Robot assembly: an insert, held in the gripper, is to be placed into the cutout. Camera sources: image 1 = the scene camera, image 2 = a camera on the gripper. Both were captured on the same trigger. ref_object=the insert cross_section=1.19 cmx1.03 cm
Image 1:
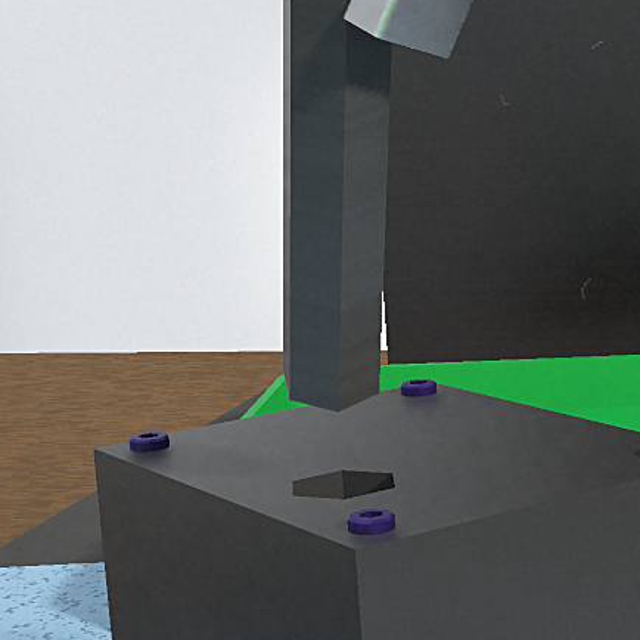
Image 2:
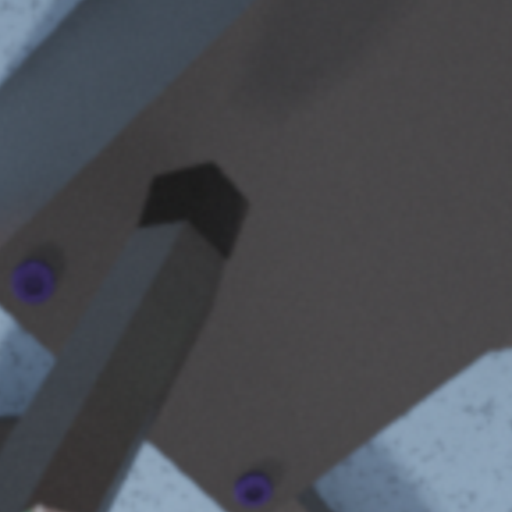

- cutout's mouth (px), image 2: [192, 218]
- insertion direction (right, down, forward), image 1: [0.06, 0.98, 0.18]
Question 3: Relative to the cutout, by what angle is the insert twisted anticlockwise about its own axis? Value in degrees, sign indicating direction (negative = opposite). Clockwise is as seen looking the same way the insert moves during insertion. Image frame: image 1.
+6
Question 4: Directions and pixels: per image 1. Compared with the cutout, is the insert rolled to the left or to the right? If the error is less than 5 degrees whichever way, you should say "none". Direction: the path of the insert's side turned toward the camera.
right
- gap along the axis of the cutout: 13 mm
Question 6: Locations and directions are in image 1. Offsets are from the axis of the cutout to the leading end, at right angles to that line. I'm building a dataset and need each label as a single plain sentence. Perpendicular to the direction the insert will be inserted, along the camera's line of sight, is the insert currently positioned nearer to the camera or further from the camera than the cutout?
It is positioned nearer to the camera.
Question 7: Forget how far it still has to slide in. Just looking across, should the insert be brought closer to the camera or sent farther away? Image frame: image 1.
farther away
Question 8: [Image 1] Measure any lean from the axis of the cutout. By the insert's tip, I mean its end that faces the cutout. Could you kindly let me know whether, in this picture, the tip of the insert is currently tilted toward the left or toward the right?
The tip is tilted toward the left.
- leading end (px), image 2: [175, 267]
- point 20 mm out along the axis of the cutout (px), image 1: [330, 316]
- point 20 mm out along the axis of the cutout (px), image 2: [214, 293]
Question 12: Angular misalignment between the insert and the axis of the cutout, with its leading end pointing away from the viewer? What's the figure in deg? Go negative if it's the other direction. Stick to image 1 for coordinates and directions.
+25
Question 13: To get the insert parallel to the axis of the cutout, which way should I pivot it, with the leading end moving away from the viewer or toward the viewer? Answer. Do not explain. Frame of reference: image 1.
toward
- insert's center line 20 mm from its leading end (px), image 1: [333, 232]
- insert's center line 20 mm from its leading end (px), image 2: [113, 379]
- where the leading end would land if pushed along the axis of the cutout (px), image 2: [163, 220]
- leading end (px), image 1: [330, 381]
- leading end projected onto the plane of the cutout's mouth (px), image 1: [339, 491]
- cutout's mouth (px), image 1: [343, 484]
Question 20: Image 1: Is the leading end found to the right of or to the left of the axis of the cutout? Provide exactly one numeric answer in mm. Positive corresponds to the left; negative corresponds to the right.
+1
